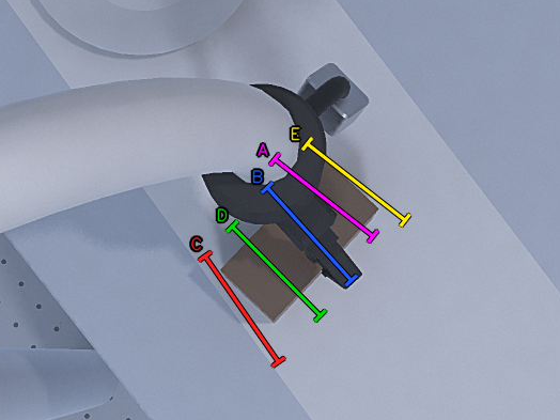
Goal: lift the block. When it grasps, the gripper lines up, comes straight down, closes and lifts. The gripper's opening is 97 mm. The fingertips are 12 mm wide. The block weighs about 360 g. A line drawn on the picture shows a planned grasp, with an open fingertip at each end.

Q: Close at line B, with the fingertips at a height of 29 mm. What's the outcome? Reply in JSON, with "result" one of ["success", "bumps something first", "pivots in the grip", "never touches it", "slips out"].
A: {"result": "success"}
